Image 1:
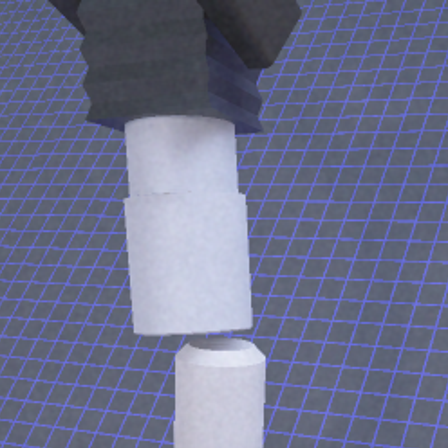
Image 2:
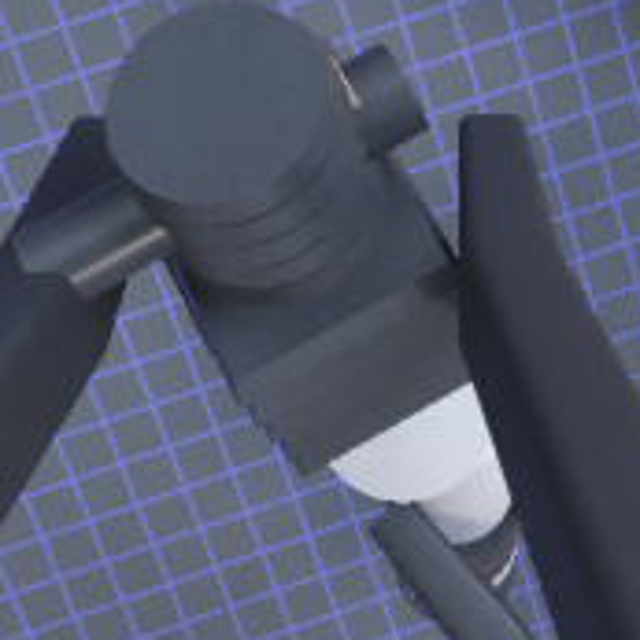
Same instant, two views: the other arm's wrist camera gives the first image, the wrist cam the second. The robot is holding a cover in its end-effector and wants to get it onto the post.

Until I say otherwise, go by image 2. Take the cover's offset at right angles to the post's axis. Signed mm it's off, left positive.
4.5 mm
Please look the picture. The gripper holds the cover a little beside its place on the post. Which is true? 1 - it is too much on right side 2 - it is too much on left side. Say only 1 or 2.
2
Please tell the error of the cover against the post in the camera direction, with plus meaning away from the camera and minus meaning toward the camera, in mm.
-1.7 mm
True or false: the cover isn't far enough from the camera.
True
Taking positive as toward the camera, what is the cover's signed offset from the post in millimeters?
+1.7 mm
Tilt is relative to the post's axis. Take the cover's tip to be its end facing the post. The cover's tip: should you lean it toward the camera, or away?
away
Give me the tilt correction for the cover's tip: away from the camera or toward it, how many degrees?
Away from the camera, 2°
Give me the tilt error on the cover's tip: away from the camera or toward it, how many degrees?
Toward the camera, 2°
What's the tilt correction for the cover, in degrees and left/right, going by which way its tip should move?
9° left
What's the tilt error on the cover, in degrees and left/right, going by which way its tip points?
9° right
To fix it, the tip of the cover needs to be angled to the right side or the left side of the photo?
It needs to be angled to the left side.
